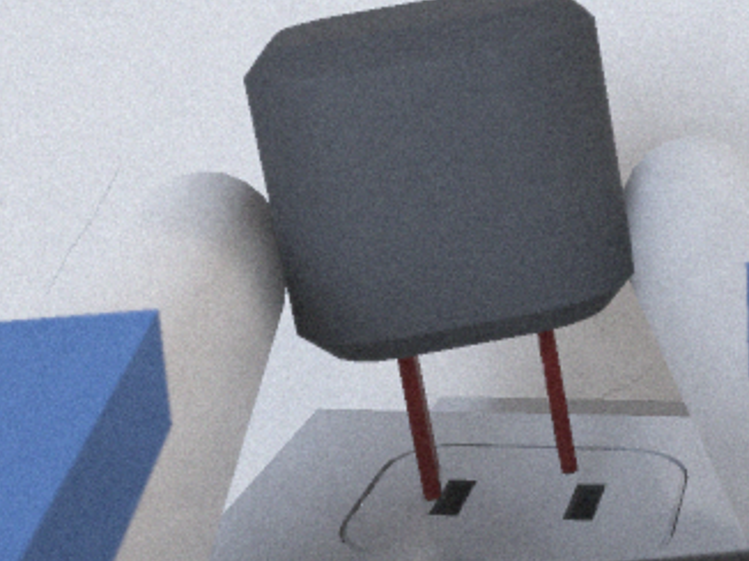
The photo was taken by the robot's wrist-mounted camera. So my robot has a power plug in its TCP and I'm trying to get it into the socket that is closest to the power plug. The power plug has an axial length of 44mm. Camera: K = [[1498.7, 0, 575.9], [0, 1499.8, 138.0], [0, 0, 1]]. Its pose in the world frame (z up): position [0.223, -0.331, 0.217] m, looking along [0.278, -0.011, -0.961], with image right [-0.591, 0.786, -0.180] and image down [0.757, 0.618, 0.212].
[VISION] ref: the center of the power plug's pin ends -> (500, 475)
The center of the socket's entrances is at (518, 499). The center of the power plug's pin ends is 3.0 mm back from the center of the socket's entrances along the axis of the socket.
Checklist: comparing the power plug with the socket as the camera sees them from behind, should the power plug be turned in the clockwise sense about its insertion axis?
Yes

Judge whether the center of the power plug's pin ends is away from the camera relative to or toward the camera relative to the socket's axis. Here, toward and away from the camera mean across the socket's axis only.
Toward

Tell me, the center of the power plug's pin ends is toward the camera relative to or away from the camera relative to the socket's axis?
Toward

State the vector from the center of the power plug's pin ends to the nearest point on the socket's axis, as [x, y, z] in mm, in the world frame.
[-0.8, 0.9, -1.3]

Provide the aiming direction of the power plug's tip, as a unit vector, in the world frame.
[0.69, 0.72, -0.01]

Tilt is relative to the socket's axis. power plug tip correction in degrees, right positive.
-6.3

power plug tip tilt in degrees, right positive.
6.3

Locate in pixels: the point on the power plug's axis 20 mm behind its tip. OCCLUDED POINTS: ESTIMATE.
(463, 270)

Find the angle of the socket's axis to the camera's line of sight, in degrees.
64.7°

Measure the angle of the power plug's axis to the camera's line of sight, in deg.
67.0°

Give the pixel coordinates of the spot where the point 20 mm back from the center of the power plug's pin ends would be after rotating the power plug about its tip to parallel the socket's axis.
(487, 268)

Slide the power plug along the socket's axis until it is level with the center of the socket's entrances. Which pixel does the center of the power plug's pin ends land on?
(502, 504)

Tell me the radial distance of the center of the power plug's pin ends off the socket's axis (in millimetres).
1.8 mm
